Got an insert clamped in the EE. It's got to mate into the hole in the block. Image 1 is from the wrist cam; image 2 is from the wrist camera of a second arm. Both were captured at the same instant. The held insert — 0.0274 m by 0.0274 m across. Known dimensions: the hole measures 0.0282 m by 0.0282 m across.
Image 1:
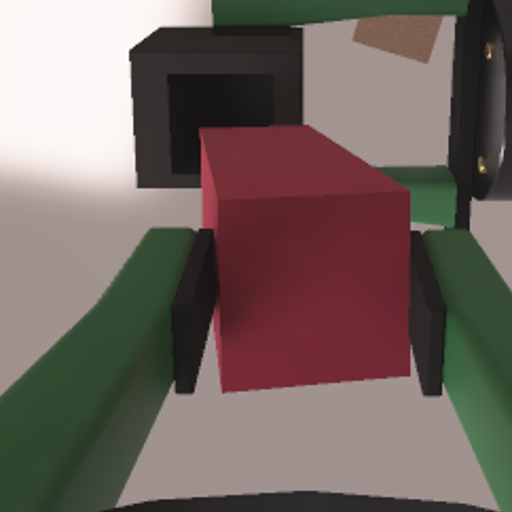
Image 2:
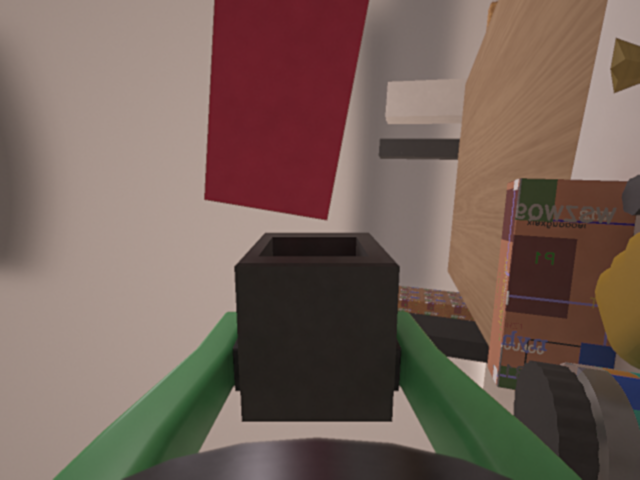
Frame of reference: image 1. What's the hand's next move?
Swing the insert's tail end 7 deg left and 12 deg to the far side, pivoting on its tip. Move the insert 1.3 cm left and 0.7 cm to the near side. Then slide it straight in.
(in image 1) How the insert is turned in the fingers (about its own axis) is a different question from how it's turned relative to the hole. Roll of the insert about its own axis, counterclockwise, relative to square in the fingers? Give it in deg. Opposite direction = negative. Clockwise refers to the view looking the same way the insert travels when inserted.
1
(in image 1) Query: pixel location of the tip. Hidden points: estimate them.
(256, 180)
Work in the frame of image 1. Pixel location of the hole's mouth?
(221, 125)
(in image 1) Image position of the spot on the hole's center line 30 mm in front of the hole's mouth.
(206, 162)
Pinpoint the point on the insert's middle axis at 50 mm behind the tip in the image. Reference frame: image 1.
(284, 231)
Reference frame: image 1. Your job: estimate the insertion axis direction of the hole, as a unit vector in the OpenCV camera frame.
[0.01, -0.25, 0.97]
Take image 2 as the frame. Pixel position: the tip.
(274, 195)
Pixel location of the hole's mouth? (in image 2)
(314, 245)
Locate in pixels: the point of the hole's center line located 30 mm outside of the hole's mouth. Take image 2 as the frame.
(313, 139)
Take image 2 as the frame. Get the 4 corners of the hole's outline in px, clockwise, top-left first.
(272, 236), (356, 236), (368, 256), (258, 256)
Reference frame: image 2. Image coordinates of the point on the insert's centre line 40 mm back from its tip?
(297, 15)
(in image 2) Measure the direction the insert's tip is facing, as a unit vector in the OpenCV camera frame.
[-0.17, 0.92, 0.36]
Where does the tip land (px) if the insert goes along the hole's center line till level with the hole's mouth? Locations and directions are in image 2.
(275, 253)
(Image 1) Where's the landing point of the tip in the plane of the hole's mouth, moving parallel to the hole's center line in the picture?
(260, 160)
